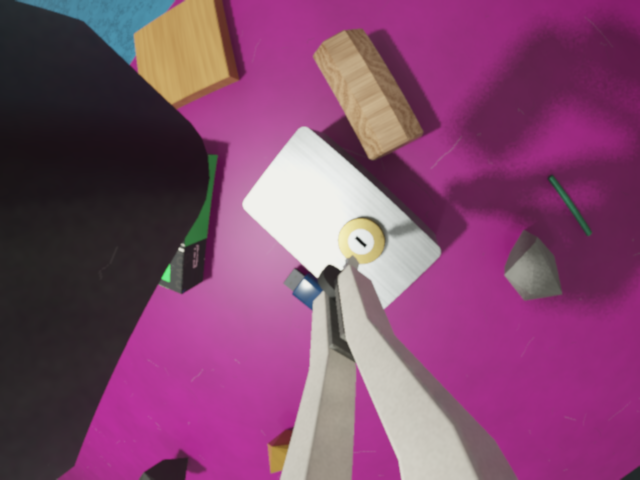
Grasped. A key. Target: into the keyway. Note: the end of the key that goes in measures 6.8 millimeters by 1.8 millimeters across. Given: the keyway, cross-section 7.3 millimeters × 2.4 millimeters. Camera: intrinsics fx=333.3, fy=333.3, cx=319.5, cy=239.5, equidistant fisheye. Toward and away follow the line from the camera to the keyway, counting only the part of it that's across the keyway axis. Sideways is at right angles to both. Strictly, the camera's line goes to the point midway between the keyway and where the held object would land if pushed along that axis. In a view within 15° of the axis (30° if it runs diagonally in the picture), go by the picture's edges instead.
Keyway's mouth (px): (360, 241)
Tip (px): (353, 257)
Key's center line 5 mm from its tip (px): (352, 261)
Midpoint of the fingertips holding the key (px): (342, 291)
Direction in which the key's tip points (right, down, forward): [0.19, -0.24, 0.95]
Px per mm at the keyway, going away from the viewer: 1.9
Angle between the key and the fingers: 16 degrees
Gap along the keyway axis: 22.6 mm
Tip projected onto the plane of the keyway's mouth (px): (360, 245)
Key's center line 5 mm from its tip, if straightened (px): (351, 260)
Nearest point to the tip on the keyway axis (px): (353, 253)
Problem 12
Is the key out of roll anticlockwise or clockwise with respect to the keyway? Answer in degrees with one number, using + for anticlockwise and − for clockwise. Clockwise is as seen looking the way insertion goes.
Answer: 0
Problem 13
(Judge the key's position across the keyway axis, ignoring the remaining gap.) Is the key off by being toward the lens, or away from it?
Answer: Away from the lens, 1.6 mm.
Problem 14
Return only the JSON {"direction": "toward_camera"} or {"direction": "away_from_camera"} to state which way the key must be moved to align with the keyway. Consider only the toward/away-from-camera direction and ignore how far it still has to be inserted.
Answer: {"direction": "toward_camera"}
